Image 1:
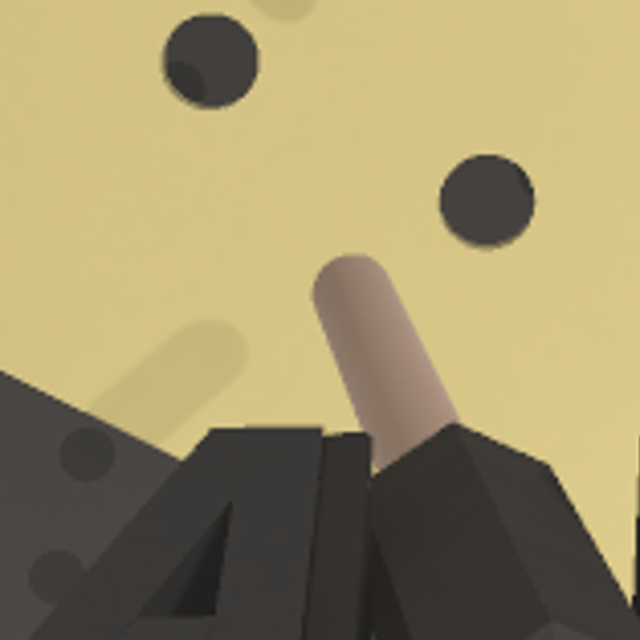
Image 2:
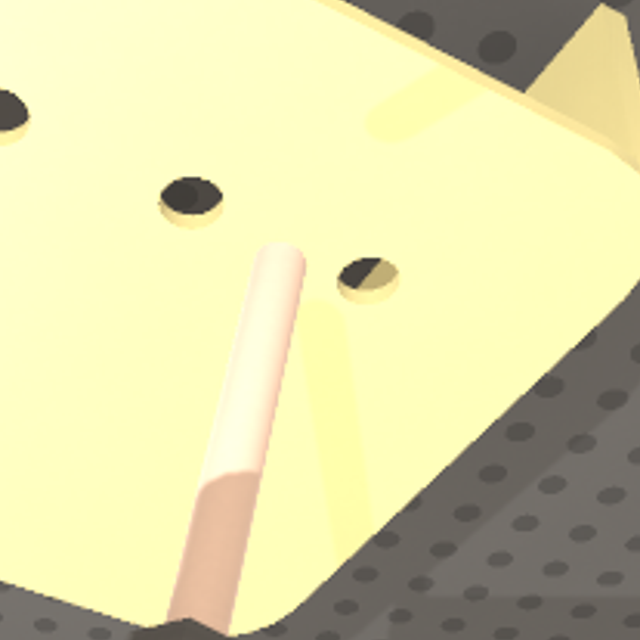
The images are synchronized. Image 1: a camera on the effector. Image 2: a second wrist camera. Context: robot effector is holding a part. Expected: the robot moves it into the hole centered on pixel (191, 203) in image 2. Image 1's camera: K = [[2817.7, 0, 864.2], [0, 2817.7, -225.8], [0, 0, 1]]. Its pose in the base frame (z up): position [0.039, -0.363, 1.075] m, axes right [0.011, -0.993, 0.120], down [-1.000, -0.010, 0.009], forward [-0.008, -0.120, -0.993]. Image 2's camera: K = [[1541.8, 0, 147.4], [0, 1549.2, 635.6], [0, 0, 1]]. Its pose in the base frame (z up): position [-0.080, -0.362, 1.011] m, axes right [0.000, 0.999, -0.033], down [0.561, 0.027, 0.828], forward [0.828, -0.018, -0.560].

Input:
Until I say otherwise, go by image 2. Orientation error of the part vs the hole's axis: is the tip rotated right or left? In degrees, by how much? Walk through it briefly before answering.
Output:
Tip at (281, 260)
30 mm back along its center line: (218, 532)
If it were straight, that would be at (287, 554)
The difference has a component of 69.3 px left
At about 14.18 px/mm, that's 69.3 / 14.18 = 4.9 mm
Its back end leans asin(4.9 / 30) = 9° that way, so its tip points right
Answer: 9° right
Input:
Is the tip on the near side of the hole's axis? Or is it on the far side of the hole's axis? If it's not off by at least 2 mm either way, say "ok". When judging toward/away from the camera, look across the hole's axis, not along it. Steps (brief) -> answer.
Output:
Tip at (281, 260), hole at (191, 203)
Gap along the axis ≈ 10.6 mm
Pushed straight in, it lands at (279, 175)
Its miss has a component of 26.9 px to the near side
Scale that way ≈ 9.26 px/mm
Offset = 26.9 / 9.26 = 2.9 mm
Answer: near side
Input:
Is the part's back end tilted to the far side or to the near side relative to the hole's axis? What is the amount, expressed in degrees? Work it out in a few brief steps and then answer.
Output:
If it were straight, the part would be seen about 42° from end-on
It's seen about 39° from end-on
Its back end leans 42 - 39 = 3° to the near side, so its tip points to the far side
Answer: 3° to the near side
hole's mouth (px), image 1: (486, 202)
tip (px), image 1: (351, 290)
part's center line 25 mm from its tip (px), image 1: (407, 417)
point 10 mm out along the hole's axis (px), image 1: (484, 230)
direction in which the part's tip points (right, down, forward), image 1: [-0.28, -0.07, 0.96]
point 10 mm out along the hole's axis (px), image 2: (189, 283)
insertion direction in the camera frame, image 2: [0.03, -0.83, 0.56]
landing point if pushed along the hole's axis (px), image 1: (361, 257)
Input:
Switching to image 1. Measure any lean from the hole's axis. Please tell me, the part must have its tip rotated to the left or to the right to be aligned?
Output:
To the right.
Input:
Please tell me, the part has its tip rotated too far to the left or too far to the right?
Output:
Too far to the left.
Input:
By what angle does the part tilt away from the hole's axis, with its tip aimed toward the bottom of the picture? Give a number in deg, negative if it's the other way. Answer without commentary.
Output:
-3
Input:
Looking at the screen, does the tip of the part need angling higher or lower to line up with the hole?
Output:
Lower
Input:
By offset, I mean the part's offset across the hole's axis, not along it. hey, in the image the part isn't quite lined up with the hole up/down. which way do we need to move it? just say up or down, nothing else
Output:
up
